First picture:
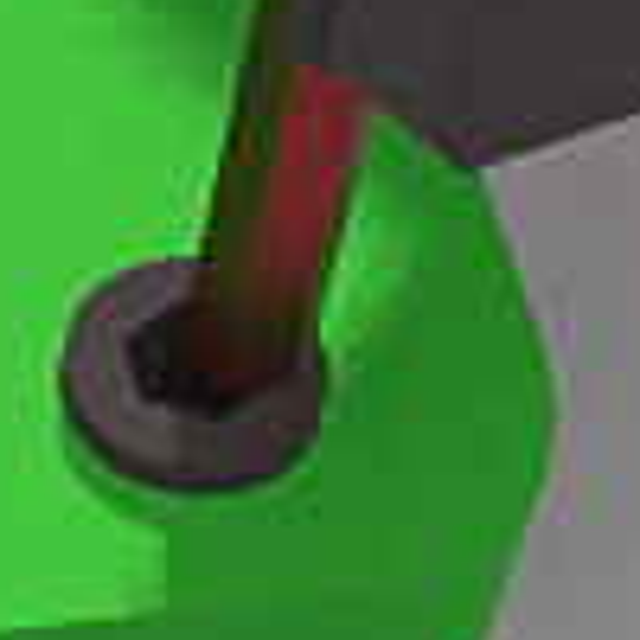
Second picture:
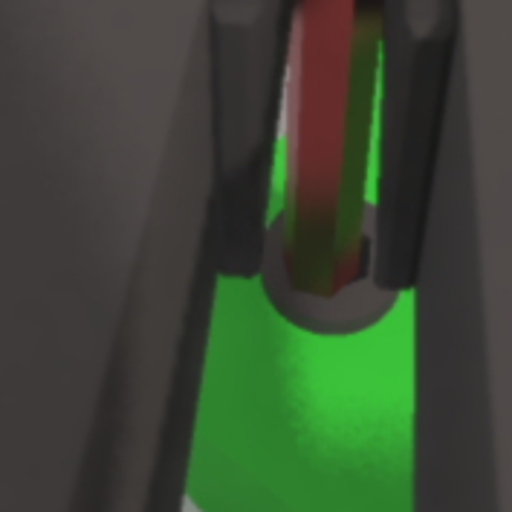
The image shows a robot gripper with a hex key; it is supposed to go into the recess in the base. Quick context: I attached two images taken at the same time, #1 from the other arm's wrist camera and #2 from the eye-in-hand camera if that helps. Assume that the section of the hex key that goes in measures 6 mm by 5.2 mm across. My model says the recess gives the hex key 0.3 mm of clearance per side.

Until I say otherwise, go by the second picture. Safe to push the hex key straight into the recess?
Not yet. Roll the hex key 22 degrees clockwise, as seen from its rear end. Move the hex key 1.0 mm to the right and 1.9 mm away from the viewer. Then slide it straight in.
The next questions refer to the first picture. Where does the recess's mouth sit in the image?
(196, 361)
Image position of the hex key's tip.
(246, 342)
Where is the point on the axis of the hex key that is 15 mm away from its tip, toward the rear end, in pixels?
(300, 125)
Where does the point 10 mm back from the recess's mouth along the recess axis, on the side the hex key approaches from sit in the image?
(231, 220)
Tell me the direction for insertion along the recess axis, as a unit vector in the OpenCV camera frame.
[-0.01, 0.60, 0.80]
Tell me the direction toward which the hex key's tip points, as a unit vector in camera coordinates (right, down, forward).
[0.00, 0.59, 0.80]
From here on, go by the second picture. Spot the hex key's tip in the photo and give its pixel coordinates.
(319, 267)
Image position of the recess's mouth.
(333, 253)
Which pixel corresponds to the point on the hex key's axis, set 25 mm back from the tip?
(334, 38)
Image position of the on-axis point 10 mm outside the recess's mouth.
(339, 174)
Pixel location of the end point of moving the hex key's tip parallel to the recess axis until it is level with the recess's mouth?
(318, 273)
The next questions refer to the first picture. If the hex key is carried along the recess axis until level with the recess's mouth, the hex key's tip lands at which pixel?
(243, 354)
